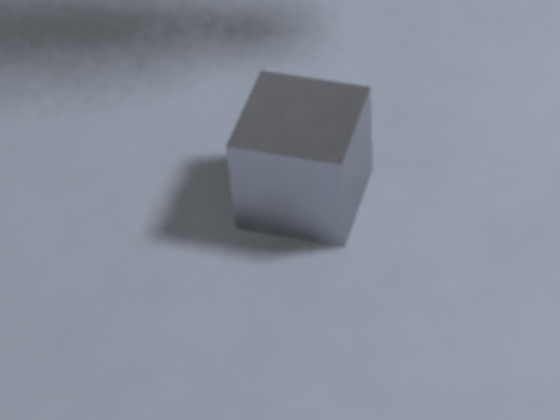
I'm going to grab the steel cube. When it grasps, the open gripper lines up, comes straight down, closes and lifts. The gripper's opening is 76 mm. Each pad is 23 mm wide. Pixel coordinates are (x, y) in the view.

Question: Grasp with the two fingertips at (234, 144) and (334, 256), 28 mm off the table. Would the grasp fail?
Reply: Yes
